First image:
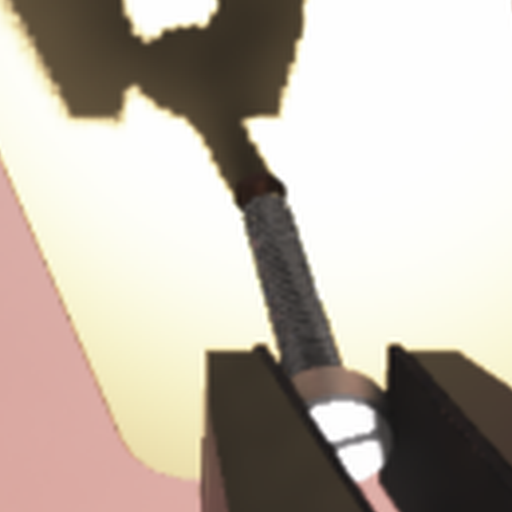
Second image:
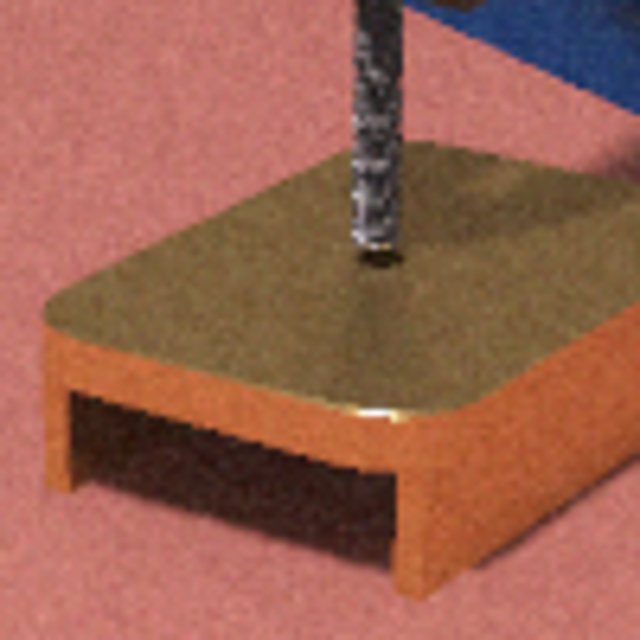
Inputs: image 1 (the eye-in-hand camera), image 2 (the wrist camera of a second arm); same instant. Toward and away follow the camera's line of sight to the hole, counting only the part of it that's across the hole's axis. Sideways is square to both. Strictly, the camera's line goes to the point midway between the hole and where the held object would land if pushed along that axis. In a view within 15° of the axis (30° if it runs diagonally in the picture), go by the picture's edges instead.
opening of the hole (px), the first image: [260, 195]
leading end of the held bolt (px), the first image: [267, 215]
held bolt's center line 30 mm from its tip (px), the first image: [335, 441]
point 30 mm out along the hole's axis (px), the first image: [334, 415]
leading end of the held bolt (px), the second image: [375, 242]
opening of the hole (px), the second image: [380, 258]
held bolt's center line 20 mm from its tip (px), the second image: [378, 43]
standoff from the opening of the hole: 0.002 m
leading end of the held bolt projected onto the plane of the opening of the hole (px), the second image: [375, 261]
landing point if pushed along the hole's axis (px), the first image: [263, 203]

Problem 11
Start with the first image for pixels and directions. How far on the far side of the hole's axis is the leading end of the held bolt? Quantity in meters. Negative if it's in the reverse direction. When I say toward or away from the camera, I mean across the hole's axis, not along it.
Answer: 0.001

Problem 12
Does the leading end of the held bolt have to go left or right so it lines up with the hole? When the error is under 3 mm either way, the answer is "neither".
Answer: neither

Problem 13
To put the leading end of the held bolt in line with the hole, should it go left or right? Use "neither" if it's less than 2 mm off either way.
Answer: neither
